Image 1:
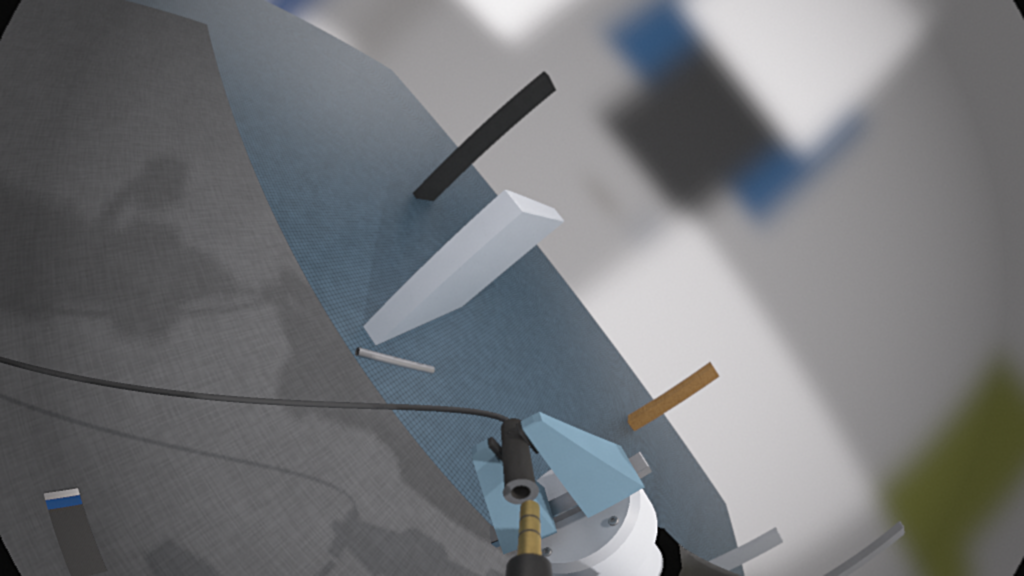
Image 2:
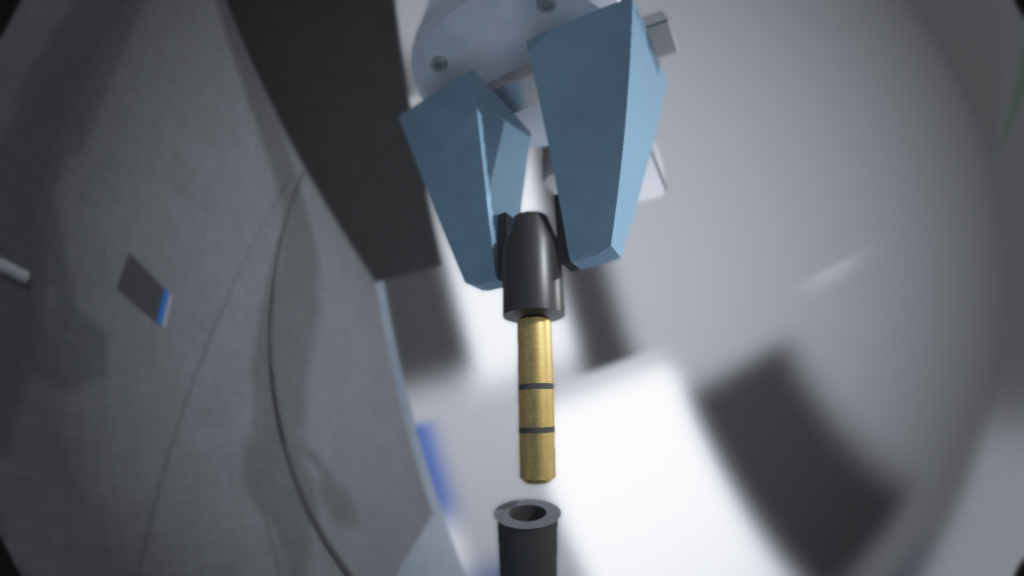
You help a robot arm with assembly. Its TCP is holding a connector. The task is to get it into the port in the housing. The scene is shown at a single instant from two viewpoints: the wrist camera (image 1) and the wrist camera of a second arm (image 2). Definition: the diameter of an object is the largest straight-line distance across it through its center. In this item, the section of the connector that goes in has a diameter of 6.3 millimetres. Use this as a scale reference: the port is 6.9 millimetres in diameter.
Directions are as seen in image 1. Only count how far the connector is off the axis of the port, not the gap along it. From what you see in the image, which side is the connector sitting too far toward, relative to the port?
The right
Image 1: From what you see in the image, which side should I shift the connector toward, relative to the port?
The left
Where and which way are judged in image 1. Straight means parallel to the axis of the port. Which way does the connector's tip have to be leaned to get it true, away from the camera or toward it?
Toward
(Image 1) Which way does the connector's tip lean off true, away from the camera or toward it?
Away
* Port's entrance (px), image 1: [520, 492]
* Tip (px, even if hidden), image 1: [529, 506]
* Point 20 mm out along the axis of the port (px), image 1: [526, 535]
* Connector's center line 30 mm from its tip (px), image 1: [529, 568]
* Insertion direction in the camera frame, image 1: [-0.07, -0.17, 0.98]
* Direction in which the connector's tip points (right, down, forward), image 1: [0.04, 0.01, 1.00]
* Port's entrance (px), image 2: [527, 512]
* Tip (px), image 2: [538, 482]
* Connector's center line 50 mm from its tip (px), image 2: [530, 222]
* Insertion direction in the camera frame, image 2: [0.02, 0.99, -0.14]
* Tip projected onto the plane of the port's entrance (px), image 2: [538, 516]
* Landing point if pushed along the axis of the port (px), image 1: [527, 492]
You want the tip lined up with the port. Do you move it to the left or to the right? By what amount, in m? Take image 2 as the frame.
Left, 0.0019 m
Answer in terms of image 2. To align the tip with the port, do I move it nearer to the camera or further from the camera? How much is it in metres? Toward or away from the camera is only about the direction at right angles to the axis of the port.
Further, 0.0014 m
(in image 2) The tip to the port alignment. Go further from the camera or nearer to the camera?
Further
